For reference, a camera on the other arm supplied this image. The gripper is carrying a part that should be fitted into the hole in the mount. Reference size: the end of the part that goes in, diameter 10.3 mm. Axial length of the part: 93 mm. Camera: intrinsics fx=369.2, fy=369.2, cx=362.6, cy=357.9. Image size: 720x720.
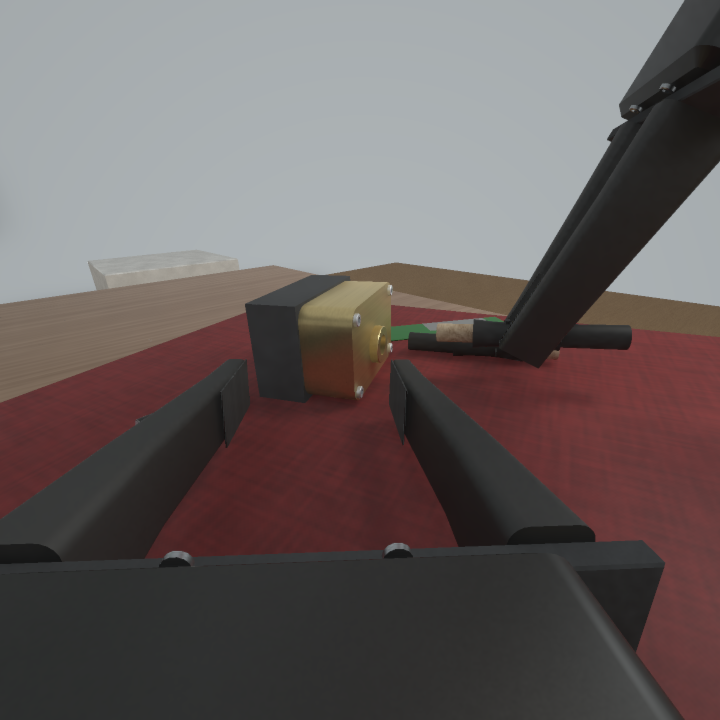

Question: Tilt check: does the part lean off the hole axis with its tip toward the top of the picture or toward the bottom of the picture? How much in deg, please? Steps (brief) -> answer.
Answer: Tip at (437, 332)
50 mm back along its center line: (532, 335)
If it were straight, that would be at (531, 339)
The difference has a component of 4.1 px toward the top of the picture
At about 1.88 px/mm, that's 4.1 / 1.88 = 2.2 mm
Its tail end leans asin(2.2 / 50) = 3° that way, so its tip points toward the bottom of the picture
Answer: Down, 3 deg
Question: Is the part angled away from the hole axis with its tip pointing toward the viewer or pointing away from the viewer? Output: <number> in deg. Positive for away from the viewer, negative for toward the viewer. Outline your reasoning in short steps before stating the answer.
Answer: If it were straight, the part would be seen about 84° from end-on
It's seen about 83° from end-on
Its tail end leans 84 - 83 = 1° toward the viewer, so its tip points away from the viewer
Answer: 1
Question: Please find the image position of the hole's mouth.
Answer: (382, 344)
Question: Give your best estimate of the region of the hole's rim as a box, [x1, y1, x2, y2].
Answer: [380, 334, 385, 354]
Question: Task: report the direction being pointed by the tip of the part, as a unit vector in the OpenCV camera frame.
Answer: [-0.95, -0.05, 0.32]
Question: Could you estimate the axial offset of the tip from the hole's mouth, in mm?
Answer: 29.2 mm
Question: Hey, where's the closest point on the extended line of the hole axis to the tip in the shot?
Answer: (433, 349)
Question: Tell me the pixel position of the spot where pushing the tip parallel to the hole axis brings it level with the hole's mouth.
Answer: (388, 328)
